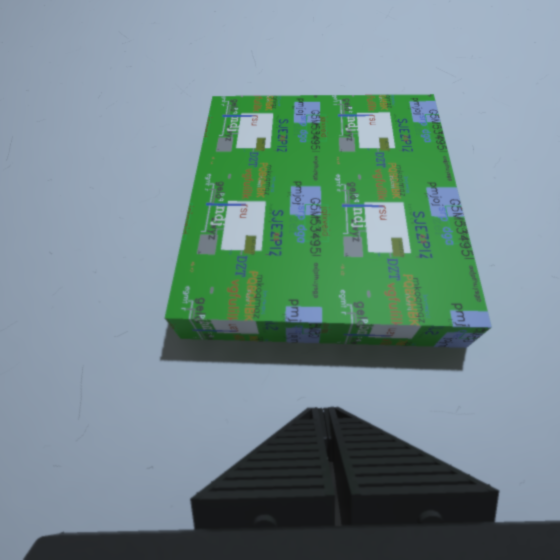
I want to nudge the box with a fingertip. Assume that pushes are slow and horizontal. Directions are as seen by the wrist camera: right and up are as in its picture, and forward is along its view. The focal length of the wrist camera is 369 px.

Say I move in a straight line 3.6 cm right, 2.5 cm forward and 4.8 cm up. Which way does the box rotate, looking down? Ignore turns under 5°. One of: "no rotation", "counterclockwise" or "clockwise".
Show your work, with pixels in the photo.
The push goes from [322, 418] to [402, 280].
In the photo, it goes mostly up.
The center of mass is at [320, 203]. Projected to the push's height, it's at [320, 211].
The push's line passes right of the center of mass.
Pushing up, right of the center of mass, turns it counterclockwise.
Answer: counterclockwise

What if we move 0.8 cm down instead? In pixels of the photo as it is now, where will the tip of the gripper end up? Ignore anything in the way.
[322, 440]
